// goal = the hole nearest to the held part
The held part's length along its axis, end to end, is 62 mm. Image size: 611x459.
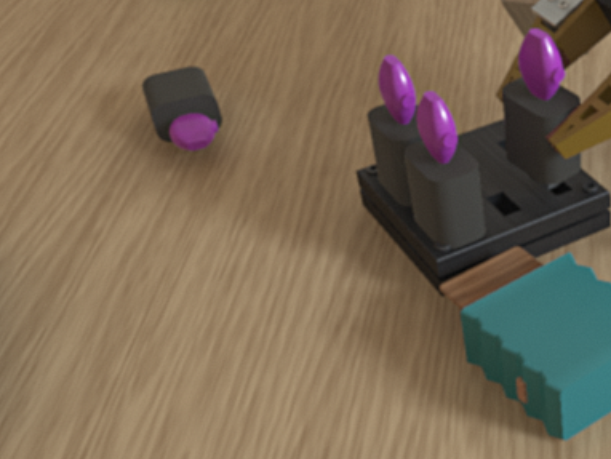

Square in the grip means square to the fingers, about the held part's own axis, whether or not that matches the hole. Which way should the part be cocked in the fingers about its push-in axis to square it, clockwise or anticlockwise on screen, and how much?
clockwise, 10.0°

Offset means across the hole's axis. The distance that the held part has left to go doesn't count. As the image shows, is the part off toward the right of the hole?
No

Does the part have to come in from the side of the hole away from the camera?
No

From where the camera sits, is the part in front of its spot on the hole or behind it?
in front

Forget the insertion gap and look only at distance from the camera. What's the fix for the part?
Move it away from the camera.

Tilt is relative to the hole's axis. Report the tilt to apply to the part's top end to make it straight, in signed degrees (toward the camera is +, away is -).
-2.4°

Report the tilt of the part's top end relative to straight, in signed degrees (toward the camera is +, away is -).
+2.4°

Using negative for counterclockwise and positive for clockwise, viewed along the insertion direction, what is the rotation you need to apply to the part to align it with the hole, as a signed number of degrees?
+10.0°

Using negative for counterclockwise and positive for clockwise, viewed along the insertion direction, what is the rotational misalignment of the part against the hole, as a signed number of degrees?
-10.0°
